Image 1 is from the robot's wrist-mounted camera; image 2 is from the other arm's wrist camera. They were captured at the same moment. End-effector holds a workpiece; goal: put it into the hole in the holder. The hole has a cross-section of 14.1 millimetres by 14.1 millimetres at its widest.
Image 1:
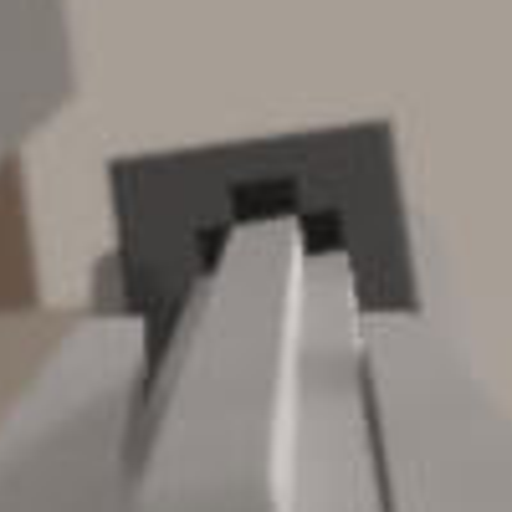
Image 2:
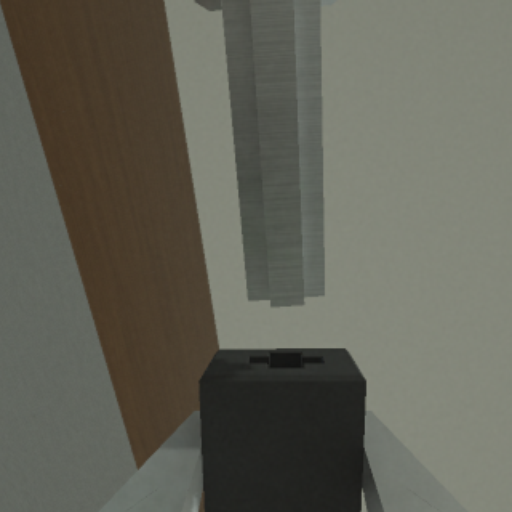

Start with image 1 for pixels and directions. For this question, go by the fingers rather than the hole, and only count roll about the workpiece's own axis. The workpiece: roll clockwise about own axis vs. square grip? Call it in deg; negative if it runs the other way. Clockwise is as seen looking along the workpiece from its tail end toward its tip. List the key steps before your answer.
Across its tip, its midline runs from [204, 307] to [351, 281]
Square in the fingers, that would run from [203, 295] to [352, 293]
So it's rolled about 9° anticlockwise
=> -9
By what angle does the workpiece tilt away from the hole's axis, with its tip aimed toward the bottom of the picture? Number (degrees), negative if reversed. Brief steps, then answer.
Tip at [277, 294]
50 mm back along its center line: [258, 441]
If it were straight, that would be at [273, 243]
The difference has a component of 197.6 px toward the bottom of the picture
At about 16.69 px/mm, that's 197.6 / 16.69 = 11.8 mm
Its tail end leans asin(11.8 / 50) = 14° that way, so its tip points toward the top of the picture
=> -14
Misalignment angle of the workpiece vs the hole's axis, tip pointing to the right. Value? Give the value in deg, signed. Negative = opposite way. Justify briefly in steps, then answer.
Tip at [277, 294]
50 mm back along its center line: [258, 441]
If it were straight, that would be at [273, 243]
The difference has a component of 16.1 px to the left
At about 16.68 px/mm, that's 16.1 / 16.68 = 1.0 mm
Its tail end leans asin(1.0 / 50) = 1° that way, so its tip points to the right
=> 1
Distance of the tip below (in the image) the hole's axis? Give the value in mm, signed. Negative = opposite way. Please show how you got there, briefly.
Tip at [277, 294], hole at [270, 251]
Gap along the axis ≈ 12.9 mm
Pushed straight in, it lands at [278, 302]
Its miss has a component of 50.6 px toward the bottom of the picture
Scale that way ≈ 10.29 px/mm
Offset = 50.6 / 10.29 = 4.9 mm
=> 4.9
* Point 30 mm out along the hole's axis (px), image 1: [267, 219]
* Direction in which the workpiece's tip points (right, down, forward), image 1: [0.04, -0.16, 0.99]
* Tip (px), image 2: [285, 293]
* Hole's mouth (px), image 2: [285, 359]
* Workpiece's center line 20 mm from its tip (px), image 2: [279, 171]
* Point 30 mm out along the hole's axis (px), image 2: [285, 192]
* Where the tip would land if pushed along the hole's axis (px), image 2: [285, 365]
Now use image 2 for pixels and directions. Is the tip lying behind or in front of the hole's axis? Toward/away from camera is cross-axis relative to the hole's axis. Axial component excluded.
In front
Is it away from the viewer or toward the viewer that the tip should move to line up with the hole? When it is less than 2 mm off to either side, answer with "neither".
Away
